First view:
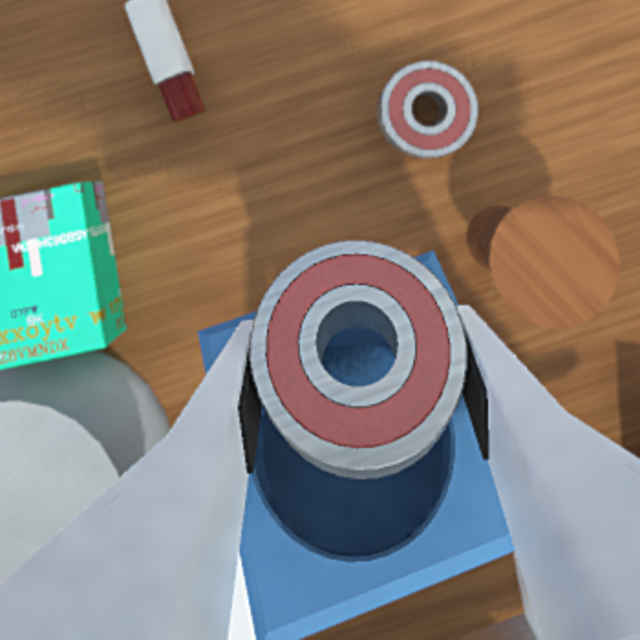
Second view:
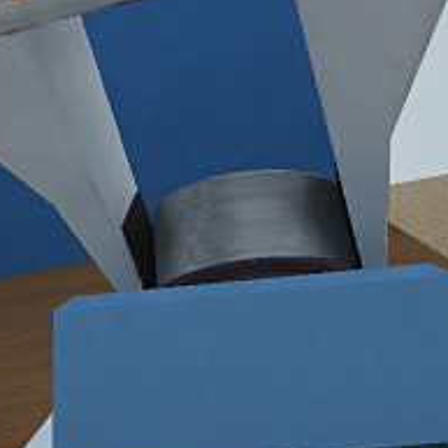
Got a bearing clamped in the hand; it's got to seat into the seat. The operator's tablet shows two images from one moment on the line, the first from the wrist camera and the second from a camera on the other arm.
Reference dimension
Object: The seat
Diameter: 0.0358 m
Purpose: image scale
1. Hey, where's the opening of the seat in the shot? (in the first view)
(349, 430)
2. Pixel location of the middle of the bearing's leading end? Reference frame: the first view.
(358, 364)
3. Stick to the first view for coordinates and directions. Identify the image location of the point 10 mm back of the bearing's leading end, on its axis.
(357, 349)
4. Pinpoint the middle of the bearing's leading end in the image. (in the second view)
(258, 288)
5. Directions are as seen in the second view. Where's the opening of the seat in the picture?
(233, 318)
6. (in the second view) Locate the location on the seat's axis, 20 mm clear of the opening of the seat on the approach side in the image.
(221, 200)
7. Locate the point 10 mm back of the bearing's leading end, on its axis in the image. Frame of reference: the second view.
(251, 233)
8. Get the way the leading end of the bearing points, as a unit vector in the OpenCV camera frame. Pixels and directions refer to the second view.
[0.08, 0.89, -0.46]
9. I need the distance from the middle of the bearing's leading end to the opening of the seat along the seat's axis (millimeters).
6.5 mm
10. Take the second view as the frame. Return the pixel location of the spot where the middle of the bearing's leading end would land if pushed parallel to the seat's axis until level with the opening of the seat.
(262, 326)
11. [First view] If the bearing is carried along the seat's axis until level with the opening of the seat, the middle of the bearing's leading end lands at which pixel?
(359, 371)
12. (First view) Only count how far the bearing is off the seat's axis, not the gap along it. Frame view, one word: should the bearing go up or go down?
down
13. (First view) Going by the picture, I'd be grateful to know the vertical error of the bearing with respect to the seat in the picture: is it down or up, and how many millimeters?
Up, 9.7 mm
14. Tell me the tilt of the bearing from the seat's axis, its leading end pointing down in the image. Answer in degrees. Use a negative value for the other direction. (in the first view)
1
